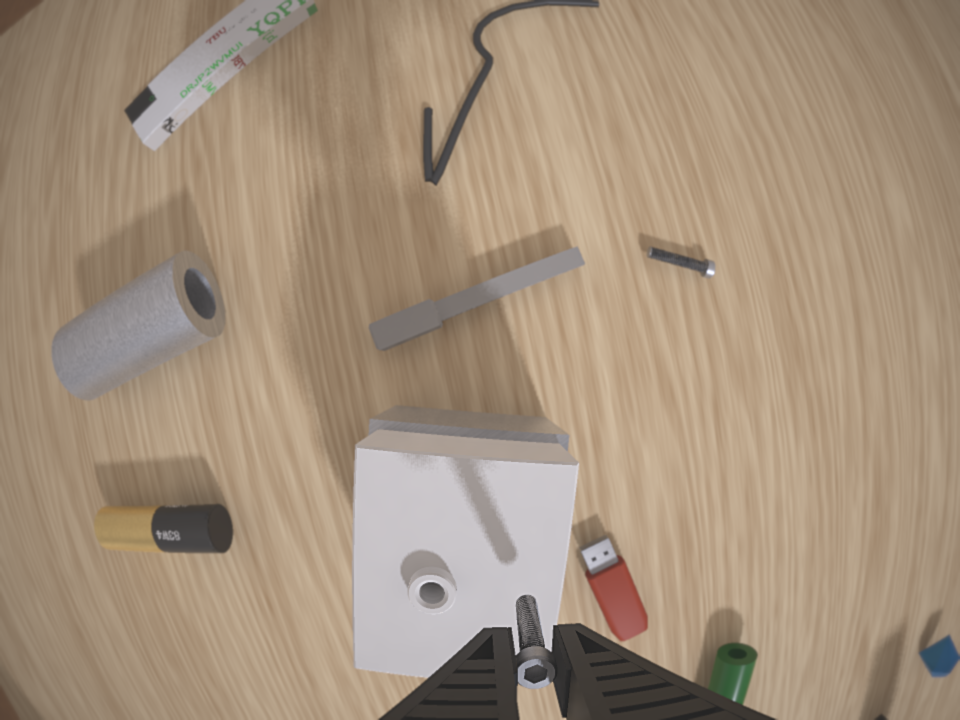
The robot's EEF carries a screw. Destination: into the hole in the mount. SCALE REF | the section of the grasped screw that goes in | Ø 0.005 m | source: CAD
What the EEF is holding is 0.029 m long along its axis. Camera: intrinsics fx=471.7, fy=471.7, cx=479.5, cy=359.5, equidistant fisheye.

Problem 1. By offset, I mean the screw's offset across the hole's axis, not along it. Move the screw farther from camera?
No

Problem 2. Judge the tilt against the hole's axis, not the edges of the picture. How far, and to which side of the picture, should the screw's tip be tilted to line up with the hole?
2° to the left

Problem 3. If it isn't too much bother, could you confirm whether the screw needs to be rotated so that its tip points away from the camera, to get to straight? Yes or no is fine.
No

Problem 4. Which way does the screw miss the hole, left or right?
right

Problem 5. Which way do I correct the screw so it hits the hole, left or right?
left

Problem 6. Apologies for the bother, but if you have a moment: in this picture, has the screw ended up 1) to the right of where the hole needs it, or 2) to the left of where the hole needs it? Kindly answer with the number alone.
1
